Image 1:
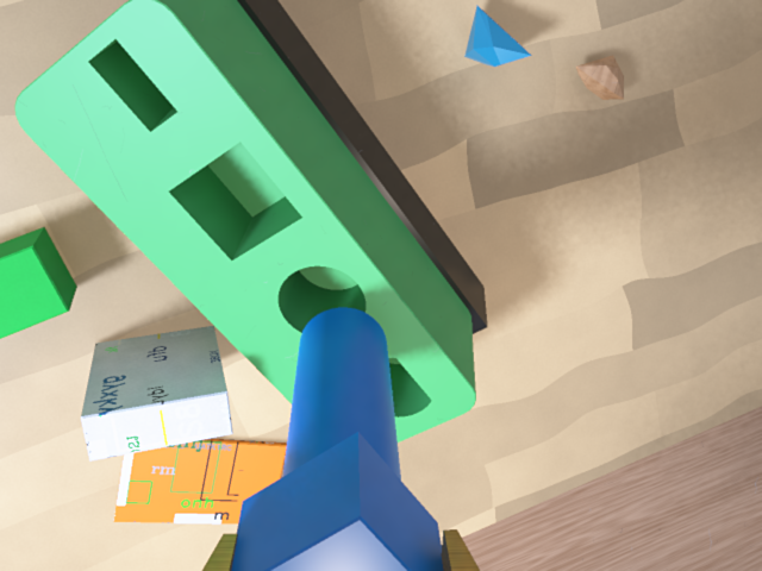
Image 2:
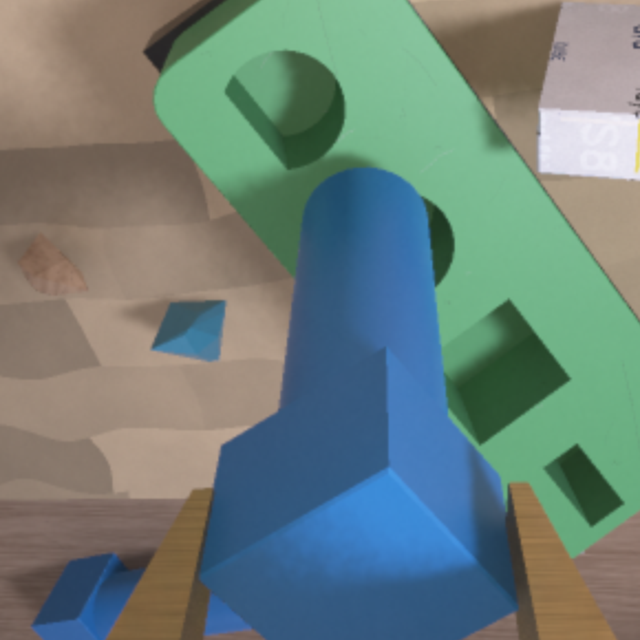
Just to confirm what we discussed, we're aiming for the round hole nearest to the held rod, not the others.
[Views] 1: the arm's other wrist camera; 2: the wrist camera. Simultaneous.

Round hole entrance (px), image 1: (321, 303)
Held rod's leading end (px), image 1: (343, 346)
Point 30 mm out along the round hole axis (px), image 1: (308, 360)
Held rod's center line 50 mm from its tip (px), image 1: (342, 437)
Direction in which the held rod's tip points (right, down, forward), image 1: [-0.04, -0.41, 0.91]
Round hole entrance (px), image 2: (394, 249)
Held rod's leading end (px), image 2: (365, 223)
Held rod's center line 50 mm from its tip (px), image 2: (363, 354)
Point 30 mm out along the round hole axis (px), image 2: (413, 299)
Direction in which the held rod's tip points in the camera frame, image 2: [-0.04, -0.41, 0.91]
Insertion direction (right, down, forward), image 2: [-0.16, -0.26, 0.95]
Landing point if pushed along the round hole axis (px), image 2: (361, 210)
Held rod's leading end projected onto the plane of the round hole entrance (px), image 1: (346, 330)

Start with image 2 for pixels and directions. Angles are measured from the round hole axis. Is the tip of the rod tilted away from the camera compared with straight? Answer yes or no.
no

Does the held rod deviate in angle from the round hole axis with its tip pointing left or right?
Right

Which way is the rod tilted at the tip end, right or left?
Right

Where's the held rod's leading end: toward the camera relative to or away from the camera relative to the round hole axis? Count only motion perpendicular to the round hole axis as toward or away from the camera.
Toward

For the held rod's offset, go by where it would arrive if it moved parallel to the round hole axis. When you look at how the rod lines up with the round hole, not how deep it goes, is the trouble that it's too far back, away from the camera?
No

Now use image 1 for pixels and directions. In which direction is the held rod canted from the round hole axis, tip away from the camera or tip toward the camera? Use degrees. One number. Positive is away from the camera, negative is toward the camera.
10

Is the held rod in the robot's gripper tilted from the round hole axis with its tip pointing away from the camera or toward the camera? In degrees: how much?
Away, 10°

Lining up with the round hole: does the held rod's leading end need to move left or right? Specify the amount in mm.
Left, 10 mm

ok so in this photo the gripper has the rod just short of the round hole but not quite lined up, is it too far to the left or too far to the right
too far to the right
